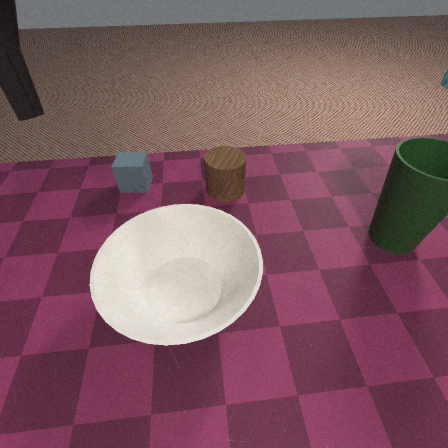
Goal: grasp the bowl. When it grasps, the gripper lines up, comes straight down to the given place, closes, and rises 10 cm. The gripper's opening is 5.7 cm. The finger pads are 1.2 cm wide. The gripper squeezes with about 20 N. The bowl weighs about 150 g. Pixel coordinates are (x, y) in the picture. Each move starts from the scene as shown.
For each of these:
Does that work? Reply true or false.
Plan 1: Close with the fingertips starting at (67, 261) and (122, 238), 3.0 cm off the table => false
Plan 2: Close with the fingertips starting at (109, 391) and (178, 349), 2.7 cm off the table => false
